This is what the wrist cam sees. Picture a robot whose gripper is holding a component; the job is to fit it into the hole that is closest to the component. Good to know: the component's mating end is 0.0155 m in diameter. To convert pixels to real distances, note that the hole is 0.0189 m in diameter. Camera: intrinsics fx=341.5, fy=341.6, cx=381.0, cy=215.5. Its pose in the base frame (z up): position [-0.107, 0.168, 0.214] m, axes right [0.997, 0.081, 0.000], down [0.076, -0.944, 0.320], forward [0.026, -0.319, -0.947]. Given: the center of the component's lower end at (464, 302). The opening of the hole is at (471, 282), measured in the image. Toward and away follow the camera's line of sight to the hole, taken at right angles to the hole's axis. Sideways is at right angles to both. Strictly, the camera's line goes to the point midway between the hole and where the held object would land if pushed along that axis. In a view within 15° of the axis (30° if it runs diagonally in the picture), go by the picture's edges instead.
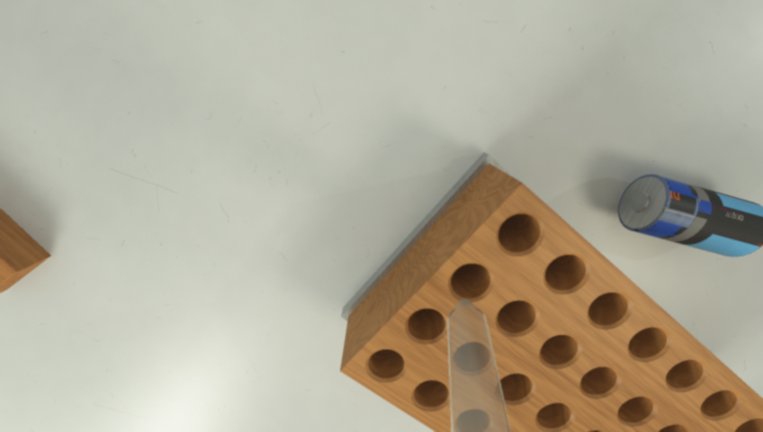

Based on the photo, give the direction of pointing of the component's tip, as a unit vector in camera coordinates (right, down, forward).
[0.16, -0.32, 0.94]

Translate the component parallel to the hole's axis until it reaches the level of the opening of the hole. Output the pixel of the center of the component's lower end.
(458, 288)

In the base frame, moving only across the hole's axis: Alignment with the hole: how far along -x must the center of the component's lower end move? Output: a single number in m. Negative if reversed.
-0.006

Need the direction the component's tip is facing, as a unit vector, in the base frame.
[0.16, 0.01, -0.99]

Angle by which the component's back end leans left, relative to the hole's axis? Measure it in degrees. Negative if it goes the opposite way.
+8

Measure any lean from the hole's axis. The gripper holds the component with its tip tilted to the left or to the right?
The tip is tilted to the right.

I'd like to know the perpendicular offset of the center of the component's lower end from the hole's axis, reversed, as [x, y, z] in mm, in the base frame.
[5.5, 3.5, 0.0]

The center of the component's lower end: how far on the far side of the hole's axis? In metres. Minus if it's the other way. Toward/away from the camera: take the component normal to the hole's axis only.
0.000
